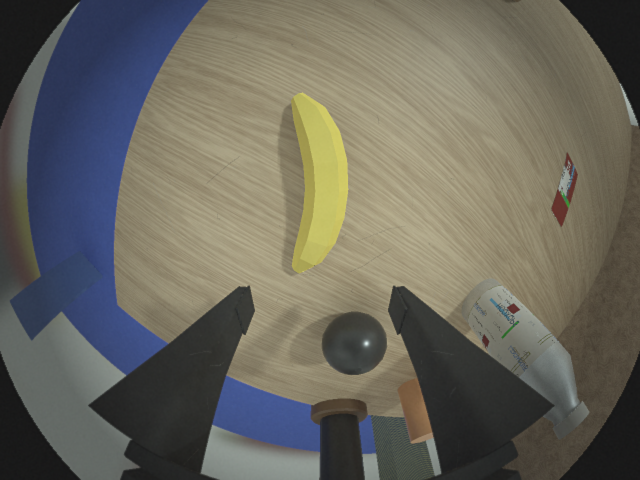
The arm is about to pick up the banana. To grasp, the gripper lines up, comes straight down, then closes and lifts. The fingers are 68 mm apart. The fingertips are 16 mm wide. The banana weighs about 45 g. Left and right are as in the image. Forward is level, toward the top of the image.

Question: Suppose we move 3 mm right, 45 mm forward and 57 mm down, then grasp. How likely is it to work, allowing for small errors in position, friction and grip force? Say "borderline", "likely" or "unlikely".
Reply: likely

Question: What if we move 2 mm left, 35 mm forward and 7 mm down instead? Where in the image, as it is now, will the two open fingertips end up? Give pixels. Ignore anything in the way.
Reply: (242, 226) and (391, 226)

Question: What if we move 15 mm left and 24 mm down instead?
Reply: (241, 273) and (354, 274)

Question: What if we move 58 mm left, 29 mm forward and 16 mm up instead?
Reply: (131, 256) and (253, 262)
